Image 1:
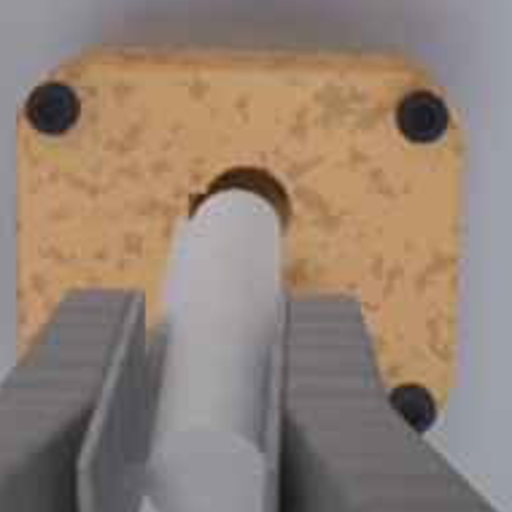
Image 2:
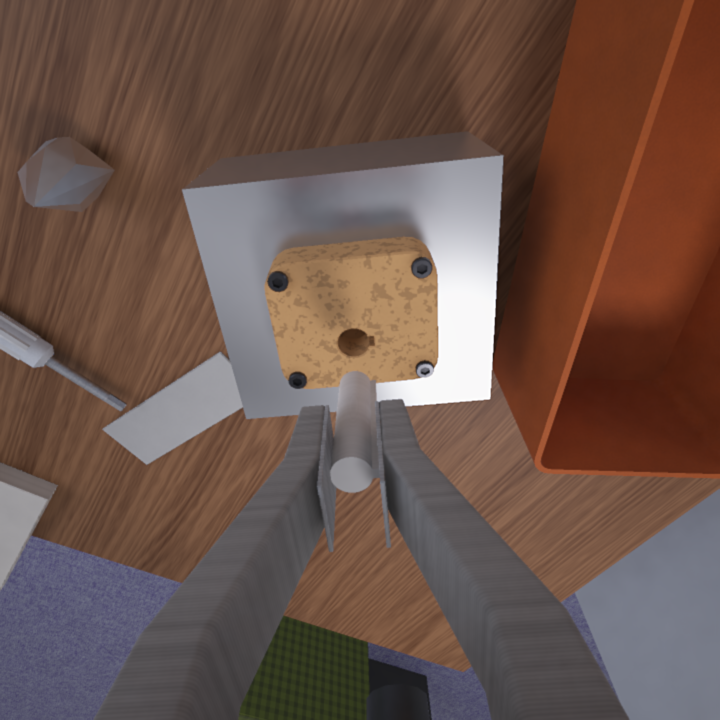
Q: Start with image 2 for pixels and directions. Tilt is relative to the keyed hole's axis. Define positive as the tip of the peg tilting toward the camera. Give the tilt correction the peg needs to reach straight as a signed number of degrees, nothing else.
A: 9
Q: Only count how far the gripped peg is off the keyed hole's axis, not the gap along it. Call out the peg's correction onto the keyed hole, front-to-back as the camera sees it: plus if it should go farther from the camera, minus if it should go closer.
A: -3 mm
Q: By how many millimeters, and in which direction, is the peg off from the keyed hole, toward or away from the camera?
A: 3 mm away from the camera
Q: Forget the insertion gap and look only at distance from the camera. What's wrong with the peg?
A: Too far from the camera.
